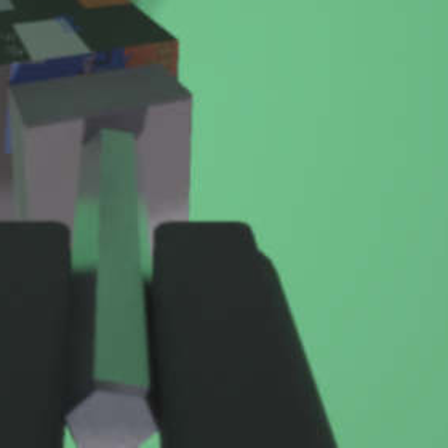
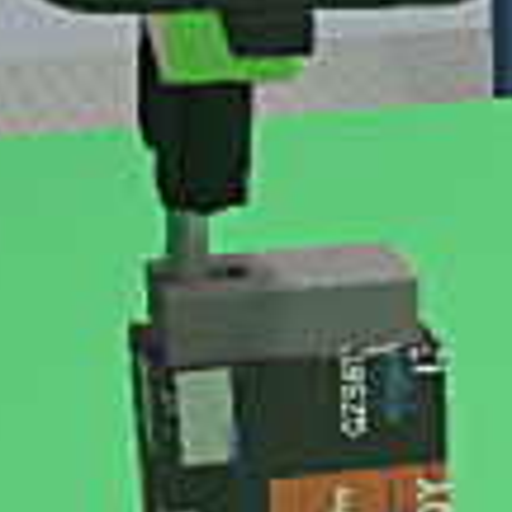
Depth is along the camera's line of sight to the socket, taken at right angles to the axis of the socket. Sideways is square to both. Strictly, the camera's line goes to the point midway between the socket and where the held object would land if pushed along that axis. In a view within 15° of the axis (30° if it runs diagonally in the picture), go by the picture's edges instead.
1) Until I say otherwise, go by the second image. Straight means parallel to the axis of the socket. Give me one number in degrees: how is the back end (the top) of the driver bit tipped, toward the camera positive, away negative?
+19°
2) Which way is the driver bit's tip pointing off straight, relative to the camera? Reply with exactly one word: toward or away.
away
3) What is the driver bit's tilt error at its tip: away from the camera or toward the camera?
The tip is off by 19° away from the camera.
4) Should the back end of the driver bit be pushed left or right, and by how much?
Left, 5°
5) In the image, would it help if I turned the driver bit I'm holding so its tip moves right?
Yes
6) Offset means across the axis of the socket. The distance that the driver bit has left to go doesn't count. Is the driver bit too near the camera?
Yes
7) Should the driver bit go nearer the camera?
No
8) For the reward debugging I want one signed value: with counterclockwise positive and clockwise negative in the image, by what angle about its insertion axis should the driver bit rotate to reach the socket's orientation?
-18°
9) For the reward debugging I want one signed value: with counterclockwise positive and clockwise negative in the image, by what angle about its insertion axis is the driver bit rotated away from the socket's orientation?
18°
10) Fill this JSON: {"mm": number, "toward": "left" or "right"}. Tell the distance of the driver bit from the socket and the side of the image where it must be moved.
{"mm": 5, "toward": "right"}
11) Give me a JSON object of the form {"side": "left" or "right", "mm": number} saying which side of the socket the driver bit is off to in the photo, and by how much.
{"side": "left", "mm": 5}
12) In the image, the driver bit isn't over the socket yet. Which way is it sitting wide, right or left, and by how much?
Left, 5 mm
